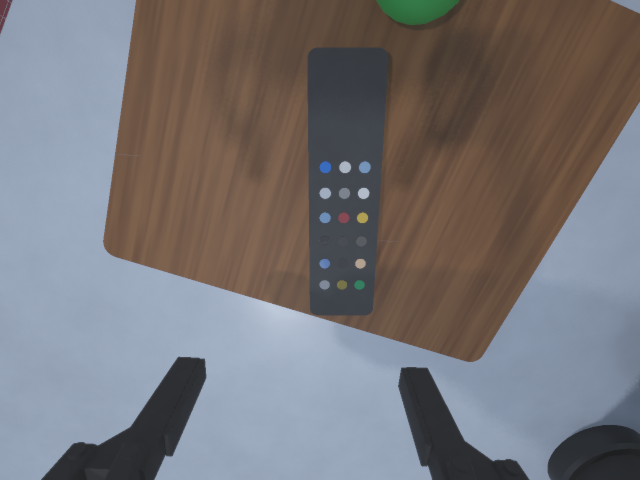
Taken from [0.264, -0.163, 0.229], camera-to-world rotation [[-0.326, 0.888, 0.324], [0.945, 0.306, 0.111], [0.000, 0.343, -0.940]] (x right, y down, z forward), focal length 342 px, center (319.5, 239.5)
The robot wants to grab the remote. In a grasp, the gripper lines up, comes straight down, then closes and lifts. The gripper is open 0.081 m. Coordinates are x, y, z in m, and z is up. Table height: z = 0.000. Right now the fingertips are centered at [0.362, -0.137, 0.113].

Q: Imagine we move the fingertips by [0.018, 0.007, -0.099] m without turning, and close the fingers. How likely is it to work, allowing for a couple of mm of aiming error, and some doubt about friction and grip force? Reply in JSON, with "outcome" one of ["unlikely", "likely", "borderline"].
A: {"outcome": "unlikely"}

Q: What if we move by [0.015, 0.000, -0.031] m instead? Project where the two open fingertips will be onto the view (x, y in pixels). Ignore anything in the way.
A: [219, 348] and [375, 355]

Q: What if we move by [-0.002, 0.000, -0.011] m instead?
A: [215, 346] and [395, 354]
